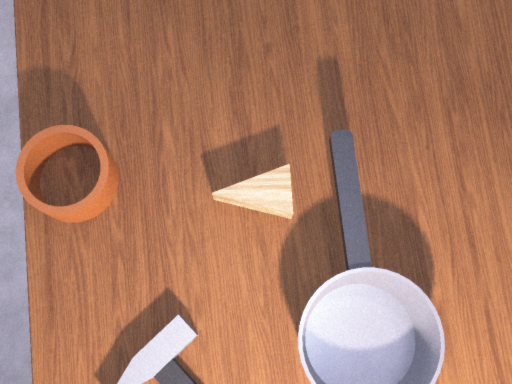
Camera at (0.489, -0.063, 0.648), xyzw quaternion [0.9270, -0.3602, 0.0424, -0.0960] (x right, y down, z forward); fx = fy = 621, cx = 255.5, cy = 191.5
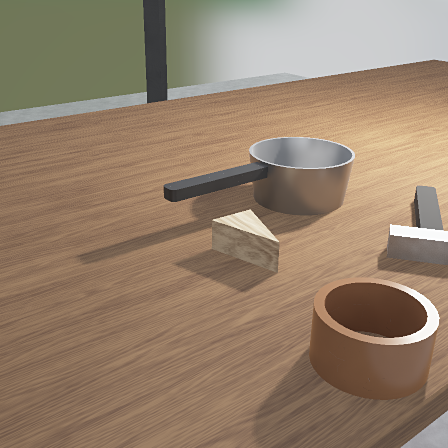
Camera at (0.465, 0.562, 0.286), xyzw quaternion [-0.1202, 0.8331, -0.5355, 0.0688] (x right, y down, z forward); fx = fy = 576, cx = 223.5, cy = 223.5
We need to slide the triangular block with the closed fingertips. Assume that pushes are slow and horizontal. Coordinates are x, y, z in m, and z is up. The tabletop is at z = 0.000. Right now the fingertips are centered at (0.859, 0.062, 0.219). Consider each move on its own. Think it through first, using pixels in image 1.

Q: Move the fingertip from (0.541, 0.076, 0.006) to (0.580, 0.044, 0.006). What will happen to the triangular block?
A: Center of mass: (264, 193)
Path: (197, 191) to (246, 188)
Looking along the push, its line passes 0.008 m left of the center of mass.
The fingertip meets that side 72° from head-on, so it slides along it, and the force ends up right of the center of mass.
That turns it counterclockwise.
Answer: It slides, and turns counterclockwise by about 15° (seen from above).

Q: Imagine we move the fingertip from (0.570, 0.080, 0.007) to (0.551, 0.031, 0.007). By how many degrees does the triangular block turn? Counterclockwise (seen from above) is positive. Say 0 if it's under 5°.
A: Center of mass: (264, 193)
Path: (216, 170) to (233, 215)
Looking along the push, its line passes 0.038 m right of the center of mass.
Pushing on the right turns it counterclockwise.
Answer: 33

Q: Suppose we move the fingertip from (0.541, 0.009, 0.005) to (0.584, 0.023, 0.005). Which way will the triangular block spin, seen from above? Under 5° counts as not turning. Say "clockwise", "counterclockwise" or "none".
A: Center of mass: (264, 193)
Path: (240, 237) to (262, 200)
Looking along the push, its line passes 0.001 m right of the center of mass.
That leaves almost no lever to turn it.
Answer: none
